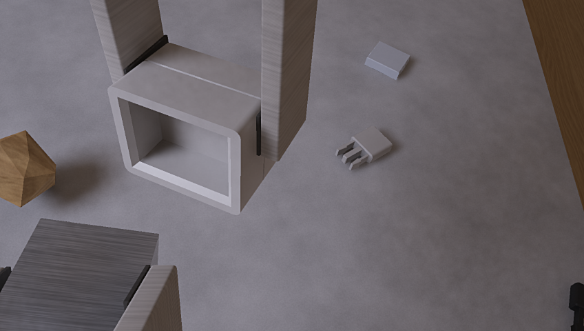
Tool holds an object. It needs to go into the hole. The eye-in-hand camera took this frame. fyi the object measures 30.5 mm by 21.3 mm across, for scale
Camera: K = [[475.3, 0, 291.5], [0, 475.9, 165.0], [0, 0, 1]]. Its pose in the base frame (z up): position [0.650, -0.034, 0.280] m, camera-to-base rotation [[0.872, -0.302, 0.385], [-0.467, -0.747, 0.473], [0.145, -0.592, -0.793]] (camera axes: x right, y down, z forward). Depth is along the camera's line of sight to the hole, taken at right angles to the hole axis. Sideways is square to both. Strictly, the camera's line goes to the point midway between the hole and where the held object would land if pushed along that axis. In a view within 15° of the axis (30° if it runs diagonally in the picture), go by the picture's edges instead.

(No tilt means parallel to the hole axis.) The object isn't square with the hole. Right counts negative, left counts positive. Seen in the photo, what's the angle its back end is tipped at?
-18°
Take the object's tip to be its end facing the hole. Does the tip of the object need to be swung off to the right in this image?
Yes.
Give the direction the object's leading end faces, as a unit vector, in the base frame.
[0.48, 0.85, -0.22]
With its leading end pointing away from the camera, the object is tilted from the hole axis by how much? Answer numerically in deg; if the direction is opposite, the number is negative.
17
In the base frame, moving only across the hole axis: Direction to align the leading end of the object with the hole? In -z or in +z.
+z
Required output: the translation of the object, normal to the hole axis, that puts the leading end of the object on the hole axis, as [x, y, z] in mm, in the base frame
[1.0, 0.4, 8.7]
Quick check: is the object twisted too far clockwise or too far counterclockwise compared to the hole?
clockwise
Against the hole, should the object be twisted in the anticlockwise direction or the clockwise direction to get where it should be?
anticlockwise
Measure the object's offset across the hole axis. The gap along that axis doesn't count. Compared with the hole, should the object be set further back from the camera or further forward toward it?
Further forward
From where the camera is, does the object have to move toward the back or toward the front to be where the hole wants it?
front
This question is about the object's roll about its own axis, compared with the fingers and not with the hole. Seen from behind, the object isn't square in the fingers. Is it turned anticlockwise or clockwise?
clockwise
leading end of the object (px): (102, 250)
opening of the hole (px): (176, 154)
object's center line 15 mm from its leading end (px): (85, 296)
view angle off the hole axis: 55 degrees
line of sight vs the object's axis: 53 degrees
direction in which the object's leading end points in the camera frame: [-0.01, -0.65, 0.76]
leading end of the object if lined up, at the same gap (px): (100, 233)
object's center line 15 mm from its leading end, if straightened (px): (63, 293)
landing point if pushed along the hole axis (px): (175, 171)
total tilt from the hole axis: 24 degrees
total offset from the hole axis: 9 mm
